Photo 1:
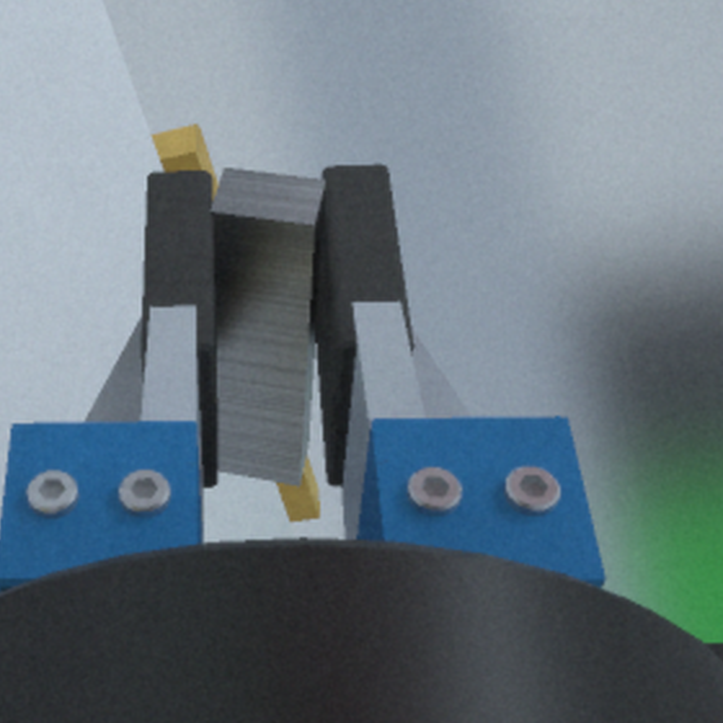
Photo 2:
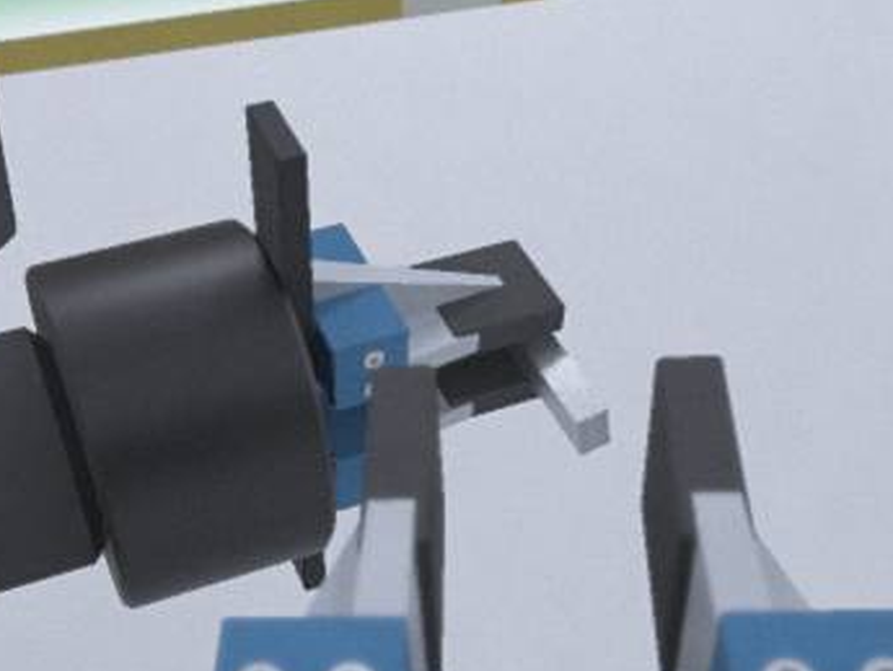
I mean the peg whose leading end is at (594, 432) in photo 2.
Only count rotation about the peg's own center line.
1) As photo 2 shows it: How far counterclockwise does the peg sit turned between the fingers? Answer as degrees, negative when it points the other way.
13
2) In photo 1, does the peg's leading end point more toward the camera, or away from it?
away
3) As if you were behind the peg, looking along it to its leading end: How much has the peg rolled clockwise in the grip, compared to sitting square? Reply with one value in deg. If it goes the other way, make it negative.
13
